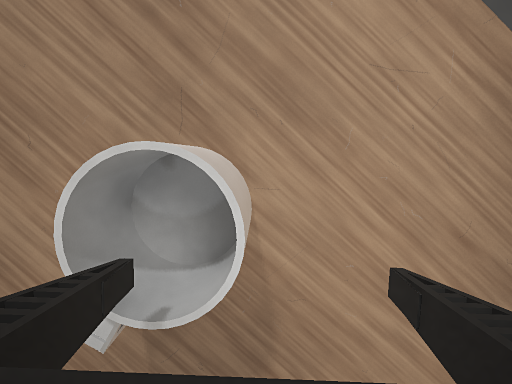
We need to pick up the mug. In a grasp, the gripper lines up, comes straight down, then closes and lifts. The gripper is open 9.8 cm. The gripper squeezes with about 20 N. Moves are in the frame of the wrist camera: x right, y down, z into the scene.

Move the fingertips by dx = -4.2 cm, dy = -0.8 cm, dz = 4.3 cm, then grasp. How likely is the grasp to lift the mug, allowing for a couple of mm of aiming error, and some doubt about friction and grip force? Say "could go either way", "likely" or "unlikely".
likely

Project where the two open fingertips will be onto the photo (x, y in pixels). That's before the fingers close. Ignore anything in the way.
(84, 237) and (272, 243)
